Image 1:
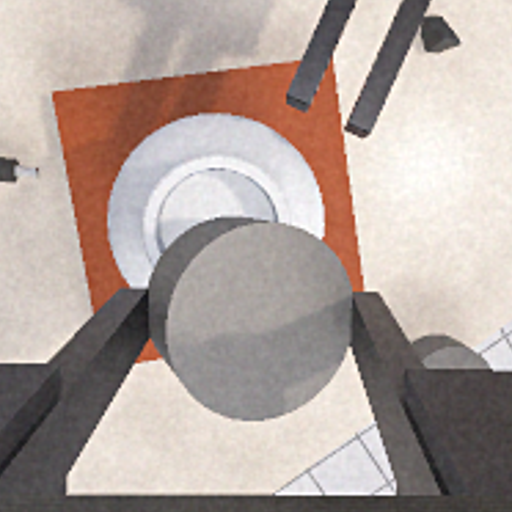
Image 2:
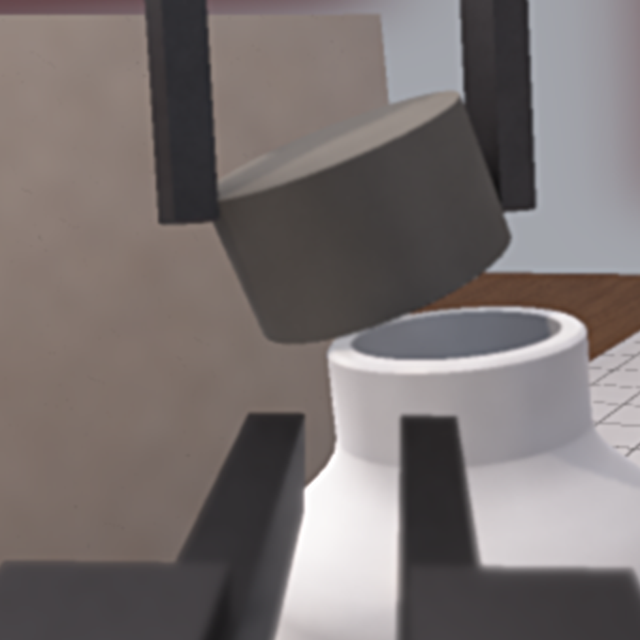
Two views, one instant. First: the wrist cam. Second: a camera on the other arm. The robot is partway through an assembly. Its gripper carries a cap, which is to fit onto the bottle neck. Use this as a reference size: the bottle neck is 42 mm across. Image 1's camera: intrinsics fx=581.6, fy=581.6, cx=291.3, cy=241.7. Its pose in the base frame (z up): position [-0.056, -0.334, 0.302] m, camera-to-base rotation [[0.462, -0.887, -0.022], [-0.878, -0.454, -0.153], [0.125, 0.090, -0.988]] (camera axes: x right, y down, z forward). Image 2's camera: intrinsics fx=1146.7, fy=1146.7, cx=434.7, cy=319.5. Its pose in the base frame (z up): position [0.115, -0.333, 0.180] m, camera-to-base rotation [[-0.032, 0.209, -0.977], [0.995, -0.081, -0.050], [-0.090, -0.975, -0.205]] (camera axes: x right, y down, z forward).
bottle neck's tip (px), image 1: [218, 230]
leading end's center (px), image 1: [231, 301]
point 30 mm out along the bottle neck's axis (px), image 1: [218, 239]
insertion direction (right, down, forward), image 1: [-0.13, -0.09, 0.99]
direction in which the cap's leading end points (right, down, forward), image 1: [-0.41, -0.10, 0.91]
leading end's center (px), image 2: [386, 281]
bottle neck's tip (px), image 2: [455, 333]
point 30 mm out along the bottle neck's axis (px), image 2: [439, 147]
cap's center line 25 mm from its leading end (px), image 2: [332, 148]
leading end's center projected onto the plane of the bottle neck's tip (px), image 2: [390, 320]
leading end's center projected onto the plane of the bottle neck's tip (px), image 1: [231, 296]
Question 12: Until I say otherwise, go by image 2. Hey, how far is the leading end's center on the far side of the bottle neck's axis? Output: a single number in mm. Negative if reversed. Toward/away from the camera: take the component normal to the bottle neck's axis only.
15.9
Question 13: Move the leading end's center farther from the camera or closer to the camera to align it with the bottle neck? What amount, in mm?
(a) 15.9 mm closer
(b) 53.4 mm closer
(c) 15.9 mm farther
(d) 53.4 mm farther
a
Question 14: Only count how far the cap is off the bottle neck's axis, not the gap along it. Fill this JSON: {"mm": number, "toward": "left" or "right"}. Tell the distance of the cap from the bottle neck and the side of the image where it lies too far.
{"mm": 10.8, "toward": "left"}
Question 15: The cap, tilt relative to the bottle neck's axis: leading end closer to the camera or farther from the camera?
farther
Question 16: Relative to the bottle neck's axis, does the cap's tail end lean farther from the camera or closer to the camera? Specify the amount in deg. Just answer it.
closer, 6 deg
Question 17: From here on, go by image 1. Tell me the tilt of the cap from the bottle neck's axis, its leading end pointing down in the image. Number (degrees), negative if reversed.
-1
